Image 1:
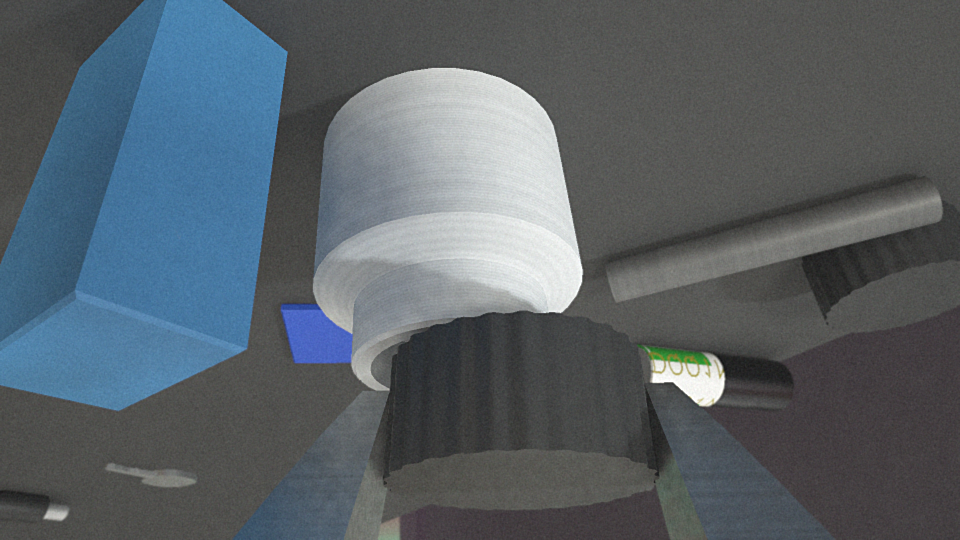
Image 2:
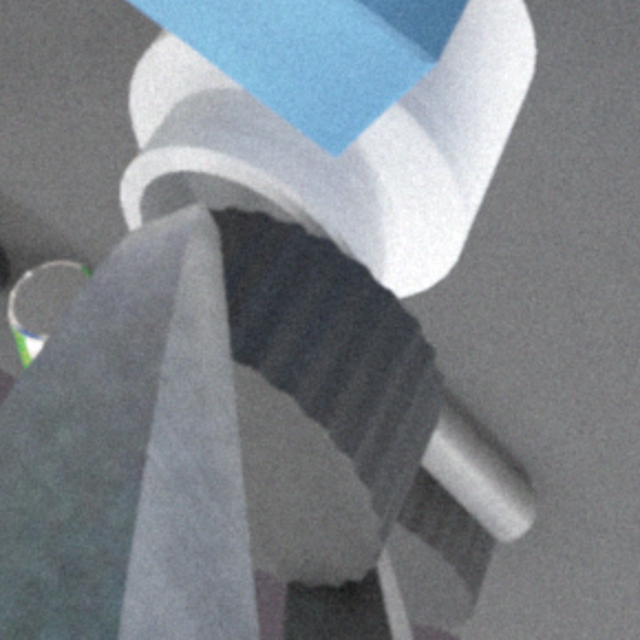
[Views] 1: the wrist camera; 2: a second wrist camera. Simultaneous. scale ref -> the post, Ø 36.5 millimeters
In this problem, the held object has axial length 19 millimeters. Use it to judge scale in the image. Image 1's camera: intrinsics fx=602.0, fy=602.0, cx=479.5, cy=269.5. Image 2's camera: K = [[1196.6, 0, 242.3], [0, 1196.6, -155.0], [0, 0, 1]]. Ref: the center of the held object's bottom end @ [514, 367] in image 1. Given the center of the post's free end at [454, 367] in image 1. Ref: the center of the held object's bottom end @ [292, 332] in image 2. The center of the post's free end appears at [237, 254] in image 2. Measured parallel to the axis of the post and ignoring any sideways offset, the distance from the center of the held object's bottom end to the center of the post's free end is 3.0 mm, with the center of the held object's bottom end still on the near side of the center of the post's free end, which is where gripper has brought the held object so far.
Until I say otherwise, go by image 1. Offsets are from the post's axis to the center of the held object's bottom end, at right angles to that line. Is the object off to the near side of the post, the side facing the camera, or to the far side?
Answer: near
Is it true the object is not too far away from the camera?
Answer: Yes
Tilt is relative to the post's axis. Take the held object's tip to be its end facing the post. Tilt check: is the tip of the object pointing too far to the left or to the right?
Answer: right
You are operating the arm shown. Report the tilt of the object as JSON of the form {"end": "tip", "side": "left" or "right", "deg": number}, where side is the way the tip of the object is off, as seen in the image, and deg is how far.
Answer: {"end": "tip", "side": "right", "deg": 4}
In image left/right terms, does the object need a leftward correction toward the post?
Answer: Yes
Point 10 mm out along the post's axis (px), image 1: [457, 422]
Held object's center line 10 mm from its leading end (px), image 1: [517, 425]
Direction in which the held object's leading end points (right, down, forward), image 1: [-0.01, -0.85, 0.52]
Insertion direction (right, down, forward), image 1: [-0.08, -0.85, 0.52]
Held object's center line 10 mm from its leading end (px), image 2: [256, 394]
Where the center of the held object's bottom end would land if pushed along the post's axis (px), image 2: [301, 313]
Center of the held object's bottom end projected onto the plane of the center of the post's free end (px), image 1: [513, 351]
